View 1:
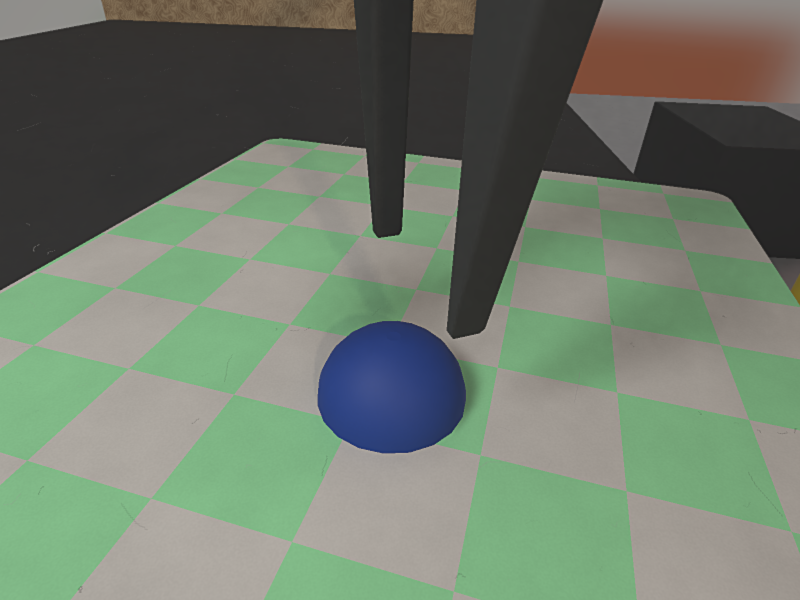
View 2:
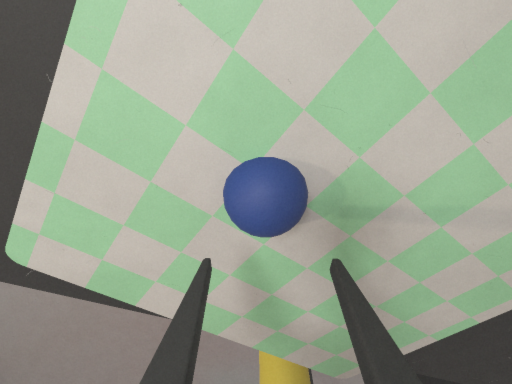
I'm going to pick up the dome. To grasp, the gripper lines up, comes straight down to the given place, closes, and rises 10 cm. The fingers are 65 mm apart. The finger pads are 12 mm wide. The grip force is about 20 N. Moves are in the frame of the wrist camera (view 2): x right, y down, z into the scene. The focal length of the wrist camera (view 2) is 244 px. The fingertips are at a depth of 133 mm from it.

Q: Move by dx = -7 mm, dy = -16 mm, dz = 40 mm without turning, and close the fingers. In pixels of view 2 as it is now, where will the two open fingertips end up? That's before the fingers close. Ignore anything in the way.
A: (211, 224) and (303, 225)

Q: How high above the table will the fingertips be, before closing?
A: 9 mm

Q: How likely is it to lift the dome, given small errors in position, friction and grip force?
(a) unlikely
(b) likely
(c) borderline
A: a
